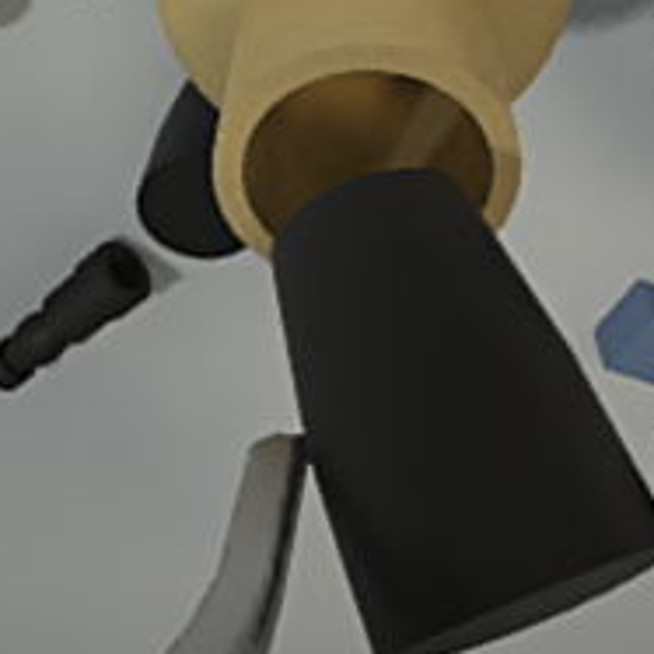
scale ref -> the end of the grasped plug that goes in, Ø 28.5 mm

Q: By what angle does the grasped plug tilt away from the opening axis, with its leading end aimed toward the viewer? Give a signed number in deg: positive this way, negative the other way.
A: +20

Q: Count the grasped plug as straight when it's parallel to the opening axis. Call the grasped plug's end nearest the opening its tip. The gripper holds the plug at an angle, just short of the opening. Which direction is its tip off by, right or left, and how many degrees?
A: Left, 17 degrees

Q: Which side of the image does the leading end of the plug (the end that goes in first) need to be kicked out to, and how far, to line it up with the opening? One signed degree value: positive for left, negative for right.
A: -17°

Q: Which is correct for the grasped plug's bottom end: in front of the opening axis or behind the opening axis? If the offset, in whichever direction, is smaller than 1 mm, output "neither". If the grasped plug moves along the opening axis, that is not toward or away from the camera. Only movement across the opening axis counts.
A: Behind

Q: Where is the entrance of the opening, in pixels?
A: (368, 178)

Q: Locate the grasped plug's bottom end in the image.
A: (370, 231)

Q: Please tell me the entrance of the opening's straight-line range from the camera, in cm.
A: 11.5 cm

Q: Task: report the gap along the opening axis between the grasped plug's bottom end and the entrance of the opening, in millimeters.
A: 6.2

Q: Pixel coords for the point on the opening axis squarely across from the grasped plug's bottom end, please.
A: (369, 213)

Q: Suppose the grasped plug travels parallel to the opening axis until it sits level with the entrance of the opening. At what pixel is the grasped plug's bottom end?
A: (369, 196)

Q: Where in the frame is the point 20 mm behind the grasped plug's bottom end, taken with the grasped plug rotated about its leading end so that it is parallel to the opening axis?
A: (375, 366)
